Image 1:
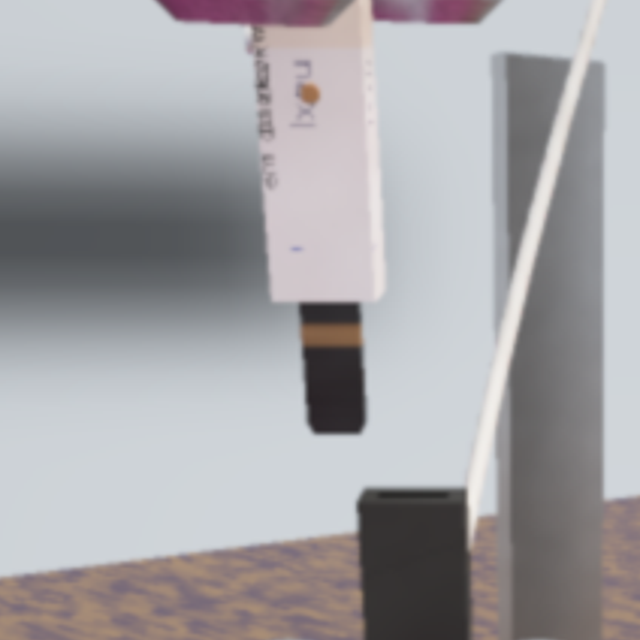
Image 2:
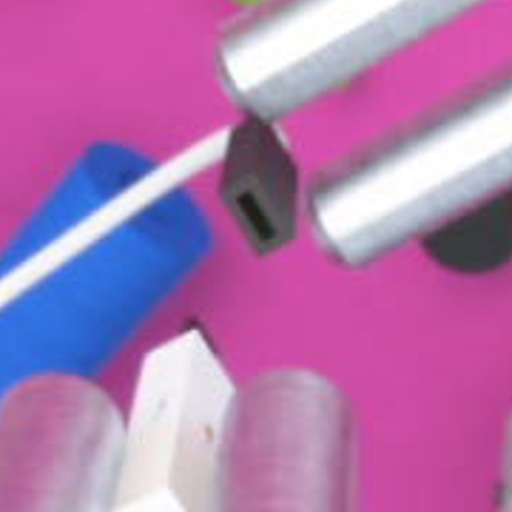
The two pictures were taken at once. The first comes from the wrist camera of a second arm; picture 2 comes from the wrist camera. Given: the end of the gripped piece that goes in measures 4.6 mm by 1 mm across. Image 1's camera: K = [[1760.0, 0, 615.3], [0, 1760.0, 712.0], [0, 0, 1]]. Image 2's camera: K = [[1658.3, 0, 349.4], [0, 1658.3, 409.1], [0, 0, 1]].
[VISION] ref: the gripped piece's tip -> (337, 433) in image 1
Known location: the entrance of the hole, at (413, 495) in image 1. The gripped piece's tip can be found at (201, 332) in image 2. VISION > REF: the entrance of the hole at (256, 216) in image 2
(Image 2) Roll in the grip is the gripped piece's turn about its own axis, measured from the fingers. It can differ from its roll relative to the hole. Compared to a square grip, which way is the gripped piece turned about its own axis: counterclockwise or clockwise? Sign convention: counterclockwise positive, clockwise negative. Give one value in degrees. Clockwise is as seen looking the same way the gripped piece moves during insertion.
27
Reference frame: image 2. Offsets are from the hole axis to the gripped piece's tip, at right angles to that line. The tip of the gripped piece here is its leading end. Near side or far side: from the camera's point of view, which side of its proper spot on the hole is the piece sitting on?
Far side
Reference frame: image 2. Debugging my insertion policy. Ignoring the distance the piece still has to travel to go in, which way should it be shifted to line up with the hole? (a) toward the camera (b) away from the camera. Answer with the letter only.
a
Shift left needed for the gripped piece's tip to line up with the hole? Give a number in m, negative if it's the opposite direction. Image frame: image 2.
-0.0035
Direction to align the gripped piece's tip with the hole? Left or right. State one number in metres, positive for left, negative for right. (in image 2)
-0.0035
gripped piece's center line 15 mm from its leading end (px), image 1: (326, 239)
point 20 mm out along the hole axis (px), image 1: (400, 217)
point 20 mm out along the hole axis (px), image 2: (247, 288)
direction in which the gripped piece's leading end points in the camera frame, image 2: [-0.01, -0.42, 0.91]
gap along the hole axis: 0.0021 m
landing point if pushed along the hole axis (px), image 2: (202, 325)
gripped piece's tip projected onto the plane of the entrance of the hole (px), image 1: (339, 458)
